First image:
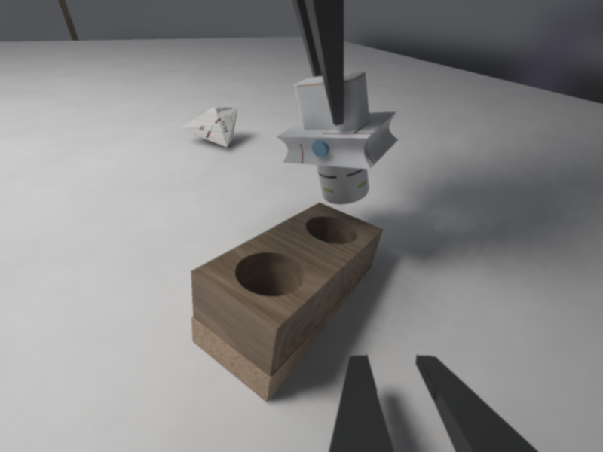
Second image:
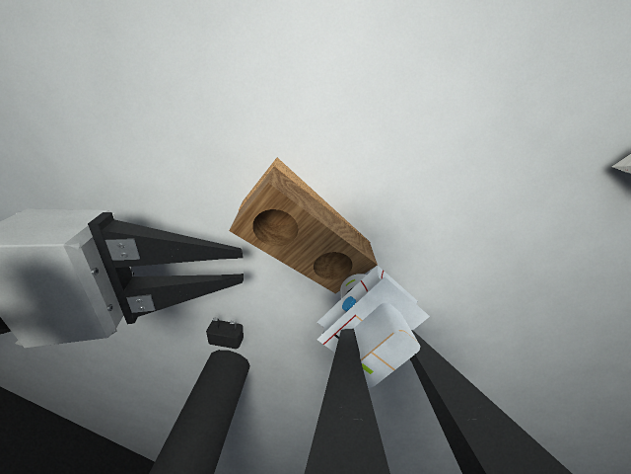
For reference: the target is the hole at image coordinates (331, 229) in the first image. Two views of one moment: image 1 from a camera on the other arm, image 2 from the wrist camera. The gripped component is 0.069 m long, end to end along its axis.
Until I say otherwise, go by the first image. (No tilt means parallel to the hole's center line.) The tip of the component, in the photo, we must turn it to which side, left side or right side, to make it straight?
left
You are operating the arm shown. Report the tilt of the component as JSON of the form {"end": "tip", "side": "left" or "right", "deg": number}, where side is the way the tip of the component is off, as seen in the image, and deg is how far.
{"end": "tip", "side": "right", "deg": 19}
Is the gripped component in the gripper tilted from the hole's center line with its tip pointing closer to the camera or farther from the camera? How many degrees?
farther, 8 degrees
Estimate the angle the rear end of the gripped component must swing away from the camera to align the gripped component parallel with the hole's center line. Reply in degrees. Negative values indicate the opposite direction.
+8
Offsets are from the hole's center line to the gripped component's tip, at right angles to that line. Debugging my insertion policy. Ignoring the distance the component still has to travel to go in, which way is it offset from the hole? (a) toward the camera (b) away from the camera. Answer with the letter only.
b
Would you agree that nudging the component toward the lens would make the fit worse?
No
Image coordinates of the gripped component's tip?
[345, 192]
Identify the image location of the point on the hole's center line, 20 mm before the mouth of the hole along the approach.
[338, 200]
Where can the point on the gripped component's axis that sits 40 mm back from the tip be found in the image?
[336, 132]
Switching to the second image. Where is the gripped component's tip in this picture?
[358, 290]
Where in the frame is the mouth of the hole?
[332, 266]
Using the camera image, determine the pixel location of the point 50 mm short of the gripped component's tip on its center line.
[374, 334]
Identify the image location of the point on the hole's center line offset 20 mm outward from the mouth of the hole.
[335, 285]
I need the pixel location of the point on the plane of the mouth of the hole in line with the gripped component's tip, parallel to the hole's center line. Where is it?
[355, 275]
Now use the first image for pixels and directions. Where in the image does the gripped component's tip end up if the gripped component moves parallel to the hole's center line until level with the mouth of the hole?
[340, 214]
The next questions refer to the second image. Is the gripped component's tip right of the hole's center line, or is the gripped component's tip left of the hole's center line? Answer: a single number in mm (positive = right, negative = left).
+17.6
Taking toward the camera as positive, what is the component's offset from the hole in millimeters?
-14.2 mm
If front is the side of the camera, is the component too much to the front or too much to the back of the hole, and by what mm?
Too much to the back, 14.2 mm.
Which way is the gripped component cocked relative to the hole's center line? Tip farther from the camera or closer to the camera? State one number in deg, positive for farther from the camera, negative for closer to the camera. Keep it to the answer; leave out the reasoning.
+20
